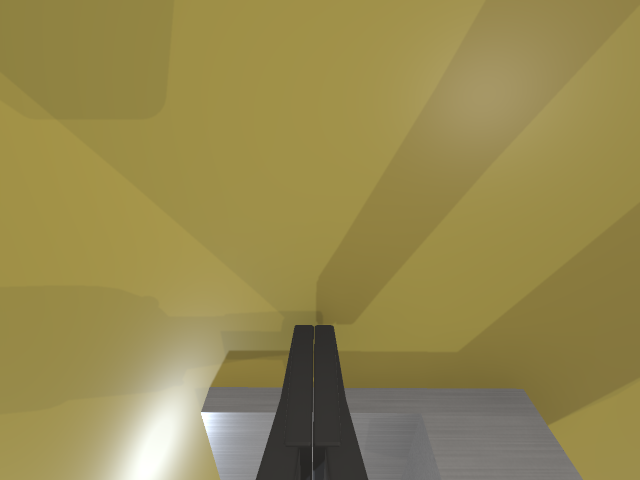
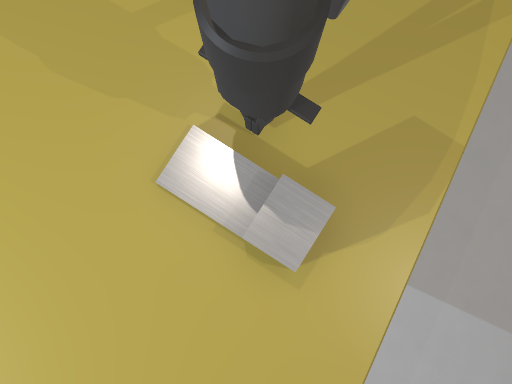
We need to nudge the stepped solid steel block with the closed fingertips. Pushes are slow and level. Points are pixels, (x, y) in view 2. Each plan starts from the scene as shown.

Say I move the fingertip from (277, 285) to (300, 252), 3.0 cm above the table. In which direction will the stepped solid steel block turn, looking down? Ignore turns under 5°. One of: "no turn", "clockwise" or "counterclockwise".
counterclockwise

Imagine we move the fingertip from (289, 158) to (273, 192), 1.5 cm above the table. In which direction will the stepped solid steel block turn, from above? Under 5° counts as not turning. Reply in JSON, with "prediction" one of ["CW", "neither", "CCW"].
{"prediction": "neither"}

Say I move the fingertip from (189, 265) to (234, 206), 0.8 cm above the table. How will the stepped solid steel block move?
It slides, and turns clockwise by about 20° (seen from above).

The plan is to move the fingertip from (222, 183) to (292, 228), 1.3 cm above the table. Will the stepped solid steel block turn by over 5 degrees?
No

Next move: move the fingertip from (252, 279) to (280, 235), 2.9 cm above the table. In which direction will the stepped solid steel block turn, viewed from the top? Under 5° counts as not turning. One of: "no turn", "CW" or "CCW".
CCW

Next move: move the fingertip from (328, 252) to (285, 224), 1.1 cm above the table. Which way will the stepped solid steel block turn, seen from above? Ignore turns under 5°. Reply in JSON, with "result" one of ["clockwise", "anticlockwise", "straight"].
{"result": "straight"}

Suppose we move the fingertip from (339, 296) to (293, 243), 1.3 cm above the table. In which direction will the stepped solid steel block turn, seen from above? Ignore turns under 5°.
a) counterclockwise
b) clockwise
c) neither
c

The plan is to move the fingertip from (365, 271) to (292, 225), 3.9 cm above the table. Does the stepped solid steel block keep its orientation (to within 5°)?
Yes.

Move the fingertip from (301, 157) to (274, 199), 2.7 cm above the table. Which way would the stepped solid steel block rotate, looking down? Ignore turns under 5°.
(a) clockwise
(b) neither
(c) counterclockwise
b

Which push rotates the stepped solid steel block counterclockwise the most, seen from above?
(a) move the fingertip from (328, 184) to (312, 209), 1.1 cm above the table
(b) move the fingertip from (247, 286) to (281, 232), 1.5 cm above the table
(b)
